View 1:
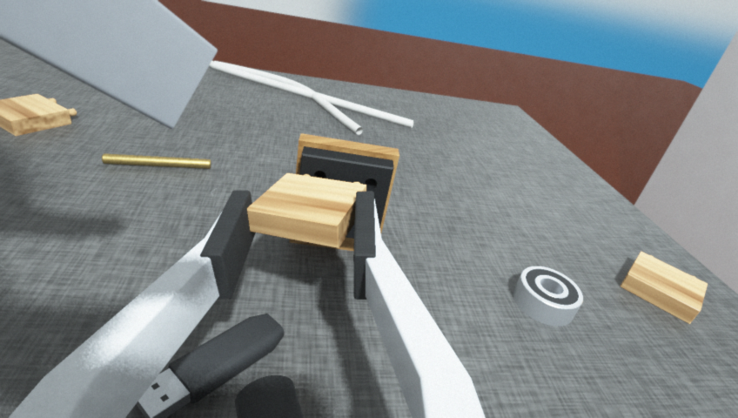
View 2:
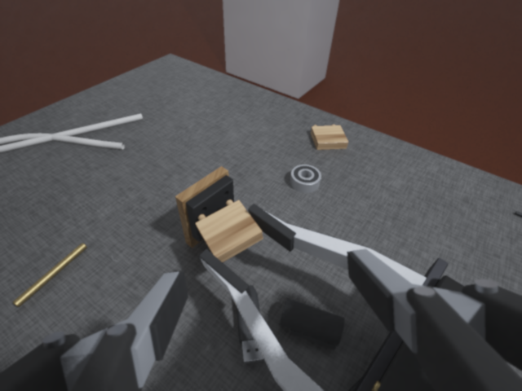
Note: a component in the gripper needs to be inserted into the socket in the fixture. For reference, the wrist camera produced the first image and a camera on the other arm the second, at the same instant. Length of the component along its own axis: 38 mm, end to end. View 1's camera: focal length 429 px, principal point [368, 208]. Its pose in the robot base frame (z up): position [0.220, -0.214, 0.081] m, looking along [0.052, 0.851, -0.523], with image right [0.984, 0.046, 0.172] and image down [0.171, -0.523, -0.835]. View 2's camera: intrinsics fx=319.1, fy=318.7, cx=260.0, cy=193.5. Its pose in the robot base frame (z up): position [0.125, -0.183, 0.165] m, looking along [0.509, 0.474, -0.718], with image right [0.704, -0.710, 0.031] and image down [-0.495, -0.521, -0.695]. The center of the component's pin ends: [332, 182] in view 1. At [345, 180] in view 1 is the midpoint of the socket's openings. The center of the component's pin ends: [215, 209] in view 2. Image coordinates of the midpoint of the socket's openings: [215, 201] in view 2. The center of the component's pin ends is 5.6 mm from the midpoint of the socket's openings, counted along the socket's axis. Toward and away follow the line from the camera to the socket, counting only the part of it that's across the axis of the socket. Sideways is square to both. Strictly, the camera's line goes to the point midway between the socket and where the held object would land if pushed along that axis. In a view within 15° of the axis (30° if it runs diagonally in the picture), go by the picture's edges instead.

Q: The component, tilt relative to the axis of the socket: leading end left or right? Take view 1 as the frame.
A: Right
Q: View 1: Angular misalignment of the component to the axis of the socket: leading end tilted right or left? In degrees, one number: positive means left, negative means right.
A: -18
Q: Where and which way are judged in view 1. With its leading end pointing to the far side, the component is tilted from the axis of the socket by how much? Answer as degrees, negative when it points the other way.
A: 1
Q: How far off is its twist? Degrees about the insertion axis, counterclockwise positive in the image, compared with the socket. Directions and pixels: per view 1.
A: +9
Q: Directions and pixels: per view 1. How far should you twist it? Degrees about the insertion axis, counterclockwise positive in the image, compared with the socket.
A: -9
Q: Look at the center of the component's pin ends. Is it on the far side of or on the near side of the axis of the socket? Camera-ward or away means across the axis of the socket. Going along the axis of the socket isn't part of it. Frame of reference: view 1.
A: Near side
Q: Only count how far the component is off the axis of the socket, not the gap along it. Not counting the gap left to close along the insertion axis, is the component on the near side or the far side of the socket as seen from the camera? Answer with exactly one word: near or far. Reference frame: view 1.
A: near
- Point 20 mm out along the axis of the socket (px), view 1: [343, 204]
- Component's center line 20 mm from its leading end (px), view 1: [312, 204]
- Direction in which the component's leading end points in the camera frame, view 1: [0.29, -0.46, 0.84]
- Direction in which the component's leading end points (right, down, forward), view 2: [-0.51, -0.63, 0.59]
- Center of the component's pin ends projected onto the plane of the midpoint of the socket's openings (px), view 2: [209, 205]
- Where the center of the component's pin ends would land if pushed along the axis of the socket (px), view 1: [333, 176]
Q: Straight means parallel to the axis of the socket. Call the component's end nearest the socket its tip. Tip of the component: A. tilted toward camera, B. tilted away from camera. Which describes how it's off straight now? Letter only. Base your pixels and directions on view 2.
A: B
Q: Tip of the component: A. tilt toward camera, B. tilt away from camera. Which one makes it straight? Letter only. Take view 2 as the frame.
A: A
